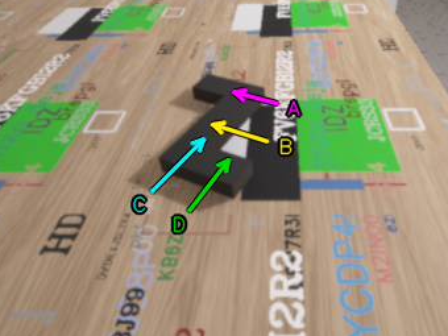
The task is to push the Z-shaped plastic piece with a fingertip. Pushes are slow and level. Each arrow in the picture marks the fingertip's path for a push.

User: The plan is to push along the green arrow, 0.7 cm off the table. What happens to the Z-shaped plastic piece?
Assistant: It slides, and turns counterclockwise by about 10° (seen from above).
